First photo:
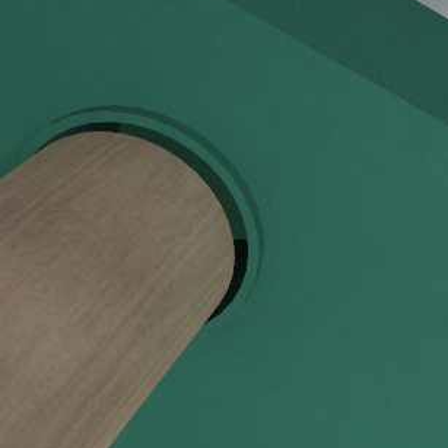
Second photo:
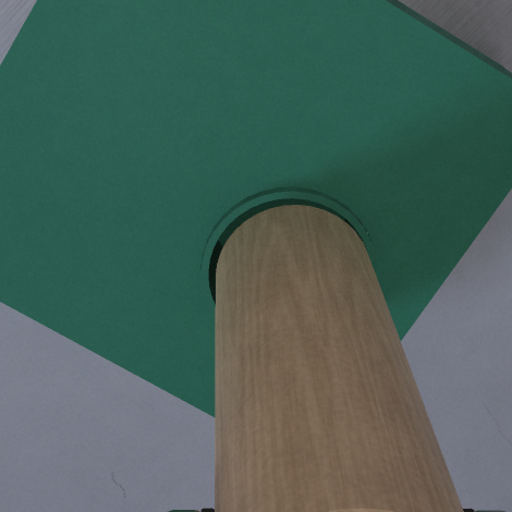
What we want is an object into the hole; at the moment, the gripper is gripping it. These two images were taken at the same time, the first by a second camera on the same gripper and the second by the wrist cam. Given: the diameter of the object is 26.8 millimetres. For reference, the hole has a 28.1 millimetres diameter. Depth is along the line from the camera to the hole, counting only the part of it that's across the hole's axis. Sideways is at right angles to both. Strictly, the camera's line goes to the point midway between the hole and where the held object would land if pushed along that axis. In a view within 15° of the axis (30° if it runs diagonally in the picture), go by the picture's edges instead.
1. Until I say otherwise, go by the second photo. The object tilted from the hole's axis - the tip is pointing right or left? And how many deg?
0°
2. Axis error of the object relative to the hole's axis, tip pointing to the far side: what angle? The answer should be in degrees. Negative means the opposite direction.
0
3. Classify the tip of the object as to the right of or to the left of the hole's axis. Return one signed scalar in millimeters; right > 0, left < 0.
+0.6
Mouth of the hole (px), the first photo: (133, 233)
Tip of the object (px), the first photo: (124, 238)
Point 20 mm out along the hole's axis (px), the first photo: (65, 300)
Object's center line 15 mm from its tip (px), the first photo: (73, 287)
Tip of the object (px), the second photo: (293, 278)
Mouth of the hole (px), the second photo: (289, 274)
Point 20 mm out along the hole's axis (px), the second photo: (298, 328)
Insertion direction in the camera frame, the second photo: [0.00, -0.26, 0.97]
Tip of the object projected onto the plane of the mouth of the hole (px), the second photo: (292, 274)
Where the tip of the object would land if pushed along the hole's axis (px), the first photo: (128, 233)
